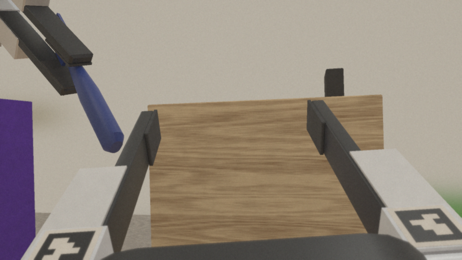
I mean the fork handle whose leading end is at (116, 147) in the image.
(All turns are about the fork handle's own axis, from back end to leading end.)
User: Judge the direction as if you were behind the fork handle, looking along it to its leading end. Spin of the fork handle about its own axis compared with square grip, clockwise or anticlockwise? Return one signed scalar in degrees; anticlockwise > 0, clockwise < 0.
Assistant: 11

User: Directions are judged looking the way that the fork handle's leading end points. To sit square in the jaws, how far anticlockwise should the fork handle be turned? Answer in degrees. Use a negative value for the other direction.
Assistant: -11
